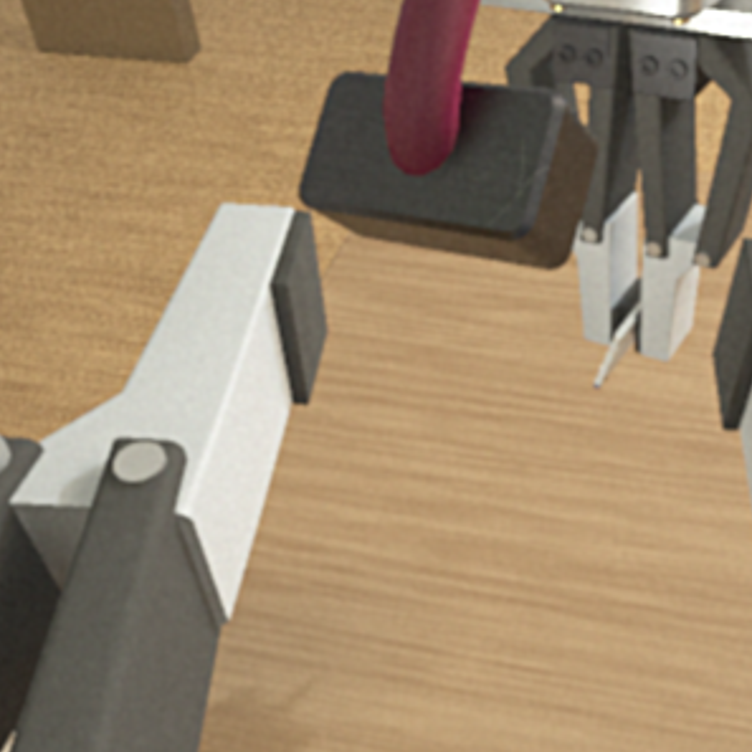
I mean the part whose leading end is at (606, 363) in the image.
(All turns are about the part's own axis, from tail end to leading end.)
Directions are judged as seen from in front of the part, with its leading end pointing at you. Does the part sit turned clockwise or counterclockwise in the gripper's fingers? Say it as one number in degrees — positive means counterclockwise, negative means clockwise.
-18.6
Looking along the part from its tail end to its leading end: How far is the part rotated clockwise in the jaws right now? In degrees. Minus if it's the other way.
-18.6
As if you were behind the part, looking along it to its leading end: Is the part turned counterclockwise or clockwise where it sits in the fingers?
counterclockwise
